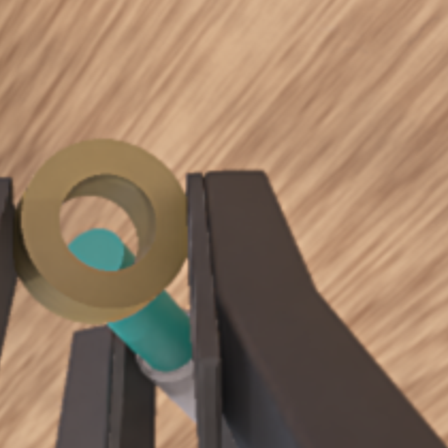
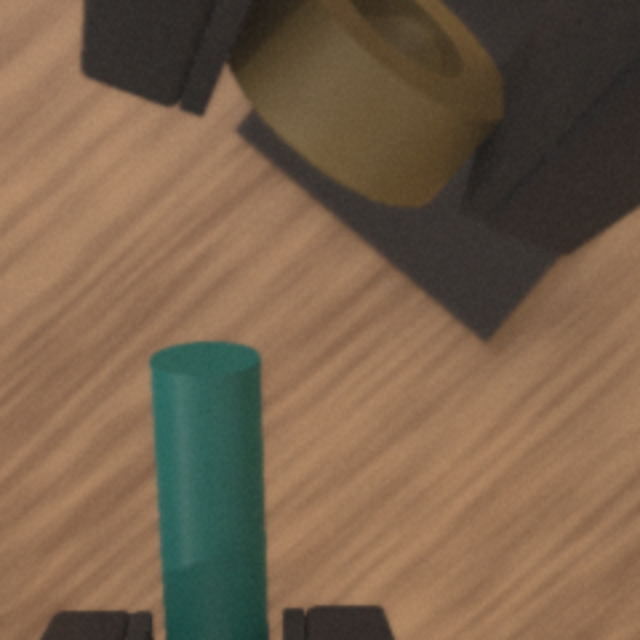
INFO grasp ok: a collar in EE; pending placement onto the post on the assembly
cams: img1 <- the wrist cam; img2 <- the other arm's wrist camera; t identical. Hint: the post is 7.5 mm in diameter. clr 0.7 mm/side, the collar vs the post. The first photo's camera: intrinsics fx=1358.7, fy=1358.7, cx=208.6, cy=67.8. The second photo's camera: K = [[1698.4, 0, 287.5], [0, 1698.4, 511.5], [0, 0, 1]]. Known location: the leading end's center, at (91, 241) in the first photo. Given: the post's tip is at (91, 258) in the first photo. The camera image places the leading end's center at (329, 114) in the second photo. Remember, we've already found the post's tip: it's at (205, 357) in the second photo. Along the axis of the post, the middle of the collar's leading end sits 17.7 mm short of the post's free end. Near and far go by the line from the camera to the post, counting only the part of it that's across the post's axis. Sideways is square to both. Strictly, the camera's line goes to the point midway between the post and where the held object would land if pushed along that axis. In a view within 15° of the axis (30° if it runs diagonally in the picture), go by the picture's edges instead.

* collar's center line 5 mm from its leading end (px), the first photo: (103, 227)
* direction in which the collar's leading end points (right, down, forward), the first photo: [-0.29, 0.36, 0.88]
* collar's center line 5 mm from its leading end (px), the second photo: (381, 49)
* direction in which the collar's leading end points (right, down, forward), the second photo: [-0.58, 0.62, 0.53]
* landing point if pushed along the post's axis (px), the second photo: (333, 399)
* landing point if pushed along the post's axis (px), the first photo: (163, 319)
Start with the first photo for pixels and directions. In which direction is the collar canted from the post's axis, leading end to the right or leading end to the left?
left
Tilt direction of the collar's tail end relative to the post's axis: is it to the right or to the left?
right
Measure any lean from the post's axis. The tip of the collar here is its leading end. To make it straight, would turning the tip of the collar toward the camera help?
Yes
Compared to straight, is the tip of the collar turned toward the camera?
No
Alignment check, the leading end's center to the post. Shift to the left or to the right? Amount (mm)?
left, 1.2 mm
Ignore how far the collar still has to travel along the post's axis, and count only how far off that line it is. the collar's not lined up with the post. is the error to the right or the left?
to the right
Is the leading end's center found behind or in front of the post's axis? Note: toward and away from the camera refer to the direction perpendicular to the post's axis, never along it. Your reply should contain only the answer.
in front
